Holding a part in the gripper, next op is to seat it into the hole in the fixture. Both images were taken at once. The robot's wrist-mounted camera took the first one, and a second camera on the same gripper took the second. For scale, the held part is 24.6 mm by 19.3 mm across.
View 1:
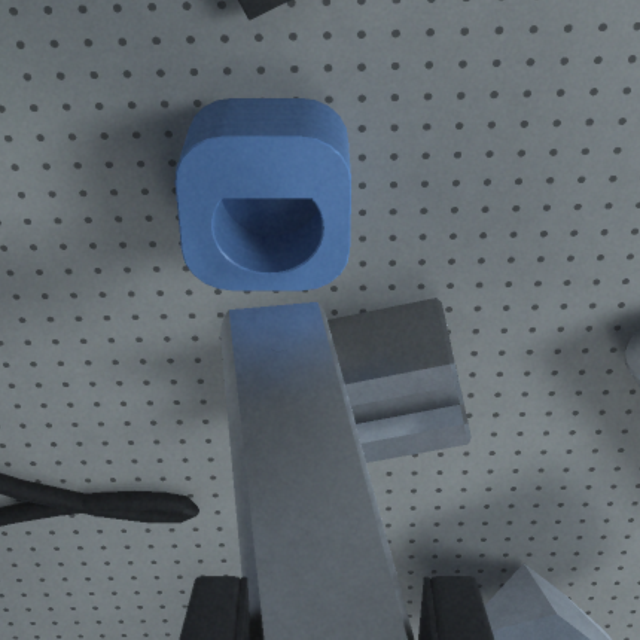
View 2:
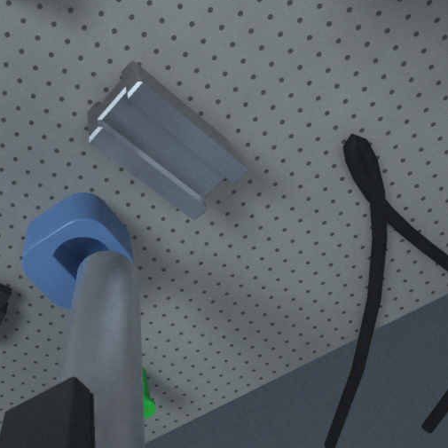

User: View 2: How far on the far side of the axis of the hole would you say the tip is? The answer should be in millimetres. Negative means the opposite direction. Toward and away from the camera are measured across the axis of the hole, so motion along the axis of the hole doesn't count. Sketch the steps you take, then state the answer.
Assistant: View 2: tip at [107, 277], hole at [82, 263]
View 1: tip at [274, 328], hole at [267, 228]
Let g be the gap along the axis, d the offset away from view 2's camera, and s the offset to the right in view 2
s ≈ 10.0 mm
In view 2 it looks 5.9 mm out along the axis: 0.6 g + 0.8 d - 0.03 s = 5.9
In view 1 it looks 22.8 mm out along the axis: 0.52 g - 0.38 d + 0.76 s = 22.8
Solving: g = 22.5 mm, d = -9.2 mm
Answer: -9.2
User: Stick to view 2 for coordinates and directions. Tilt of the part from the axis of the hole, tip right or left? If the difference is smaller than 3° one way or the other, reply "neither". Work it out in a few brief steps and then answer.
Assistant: Tip at [107, 277]
50 mm back along its center line: [101, 365]
If it were straight, that would be at [117, 380]
The difference has a component of 15.4 px left
At about 3.3 px/mm, that's 15.4 / 3.3 = 4.7 mm
Its back end leans asin(4.7 / 50) = 5° that way, so its tip points right
Answer: Right
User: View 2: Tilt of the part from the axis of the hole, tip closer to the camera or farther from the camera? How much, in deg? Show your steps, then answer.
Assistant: If it were straight, the part would be seen about 38° from end-on
It's seen about 32° from end-on
Its back end leans 38 - 32 = 6° closer to the camera, so its tip points farther from the camera
Answer: 6° farther
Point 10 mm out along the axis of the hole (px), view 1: [265, 250]
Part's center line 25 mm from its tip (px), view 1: [287, 402]
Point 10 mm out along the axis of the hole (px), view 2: [83, 277]
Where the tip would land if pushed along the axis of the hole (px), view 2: [104, 244]
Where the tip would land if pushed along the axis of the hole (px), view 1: [278, 273]
